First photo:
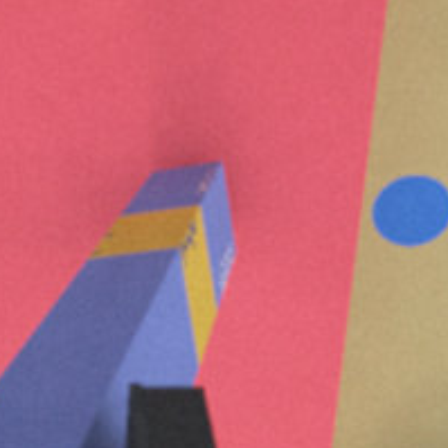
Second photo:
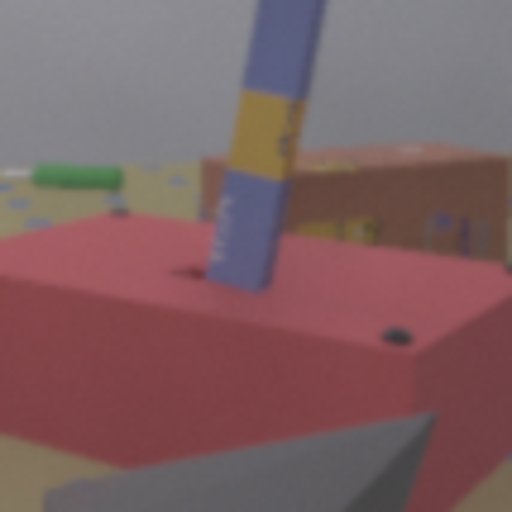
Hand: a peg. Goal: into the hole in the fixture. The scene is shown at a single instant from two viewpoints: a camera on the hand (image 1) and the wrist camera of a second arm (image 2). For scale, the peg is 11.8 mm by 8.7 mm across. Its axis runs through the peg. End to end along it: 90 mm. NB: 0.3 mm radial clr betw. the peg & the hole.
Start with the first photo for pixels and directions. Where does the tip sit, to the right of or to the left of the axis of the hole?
right
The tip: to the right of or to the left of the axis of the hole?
right
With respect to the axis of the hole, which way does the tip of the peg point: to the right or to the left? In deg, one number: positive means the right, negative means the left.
6
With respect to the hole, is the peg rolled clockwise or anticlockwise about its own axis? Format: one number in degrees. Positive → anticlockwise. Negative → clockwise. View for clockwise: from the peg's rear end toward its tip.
12
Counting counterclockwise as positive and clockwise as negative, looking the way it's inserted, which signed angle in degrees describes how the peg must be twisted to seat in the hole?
-12°
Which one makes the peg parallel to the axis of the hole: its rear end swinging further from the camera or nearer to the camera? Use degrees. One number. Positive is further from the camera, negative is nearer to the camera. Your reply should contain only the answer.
7
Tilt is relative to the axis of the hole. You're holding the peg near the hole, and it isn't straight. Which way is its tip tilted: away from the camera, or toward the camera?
away
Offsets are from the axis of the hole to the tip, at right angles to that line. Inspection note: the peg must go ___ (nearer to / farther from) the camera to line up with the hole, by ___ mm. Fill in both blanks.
Farther from, 13.5 mm
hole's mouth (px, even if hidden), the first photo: (130, 294)
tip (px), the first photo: (194, 211)
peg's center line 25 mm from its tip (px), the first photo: (166, 266)
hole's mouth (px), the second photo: (205, 273)
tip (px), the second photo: (238, 283)
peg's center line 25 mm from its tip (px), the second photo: (260, 167)
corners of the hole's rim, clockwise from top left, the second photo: (169, 273), (192, 265), (240, 273), (218, 281)
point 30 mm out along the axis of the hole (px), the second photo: (207, 139)
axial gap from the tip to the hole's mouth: 1.4 mm
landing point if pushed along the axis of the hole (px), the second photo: (238, 289)
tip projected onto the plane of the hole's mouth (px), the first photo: (194, 207)
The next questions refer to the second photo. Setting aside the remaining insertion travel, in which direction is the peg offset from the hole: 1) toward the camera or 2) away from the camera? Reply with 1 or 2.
1
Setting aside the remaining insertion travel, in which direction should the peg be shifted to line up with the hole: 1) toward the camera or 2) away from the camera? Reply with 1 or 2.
2
